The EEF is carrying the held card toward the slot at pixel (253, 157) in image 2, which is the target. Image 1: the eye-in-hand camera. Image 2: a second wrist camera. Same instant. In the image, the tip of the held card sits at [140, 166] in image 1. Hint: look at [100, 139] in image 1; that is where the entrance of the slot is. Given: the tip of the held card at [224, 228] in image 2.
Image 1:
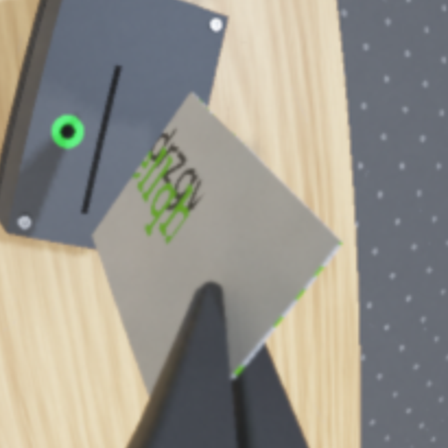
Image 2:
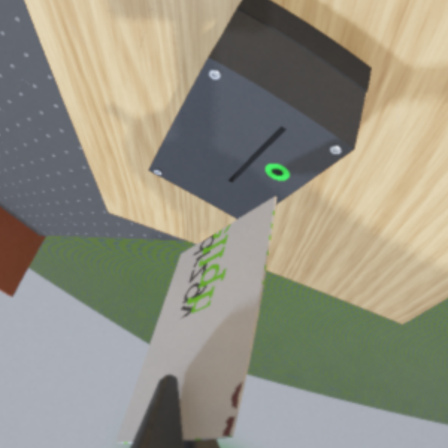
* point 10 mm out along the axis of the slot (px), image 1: [109, 140]
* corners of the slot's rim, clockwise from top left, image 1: [115, 64], [122, 66], [87, 214], [80, 213]
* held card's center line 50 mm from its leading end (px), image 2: [194, 336]
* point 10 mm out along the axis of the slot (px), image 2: [247, 174]
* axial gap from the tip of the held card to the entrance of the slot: 41.8 mm
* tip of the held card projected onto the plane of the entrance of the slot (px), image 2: [256, 150]
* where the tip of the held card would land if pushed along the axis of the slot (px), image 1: [101, 155]

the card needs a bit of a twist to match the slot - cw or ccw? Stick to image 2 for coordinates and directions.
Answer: ccw

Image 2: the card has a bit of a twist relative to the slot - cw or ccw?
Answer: cw

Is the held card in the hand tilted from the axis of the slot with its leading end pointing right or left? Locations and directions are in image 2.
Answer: left

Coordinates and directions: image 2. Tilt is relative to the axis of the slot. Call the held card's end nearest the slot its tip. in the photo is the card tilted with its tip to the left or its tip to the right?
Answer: left

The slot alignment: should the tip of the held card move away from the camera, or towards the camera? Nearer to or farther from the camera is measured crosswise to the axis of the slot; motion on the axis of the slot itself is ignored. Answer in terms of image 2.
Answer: away

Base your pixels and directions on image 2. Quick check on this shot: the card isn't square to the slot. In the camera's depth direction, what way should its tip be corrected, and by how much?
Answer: Toward the camera, 19°

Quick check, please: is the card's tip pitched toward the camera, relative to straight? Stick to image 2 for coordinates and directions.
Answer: No

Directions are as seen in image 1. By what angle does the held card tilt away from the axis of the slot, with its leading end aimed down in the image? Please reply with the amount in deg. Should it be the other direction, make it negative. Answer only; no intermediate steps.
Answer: -19

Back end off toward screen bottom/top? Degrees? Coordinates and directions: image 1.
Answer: Toward screen bottom, 19°
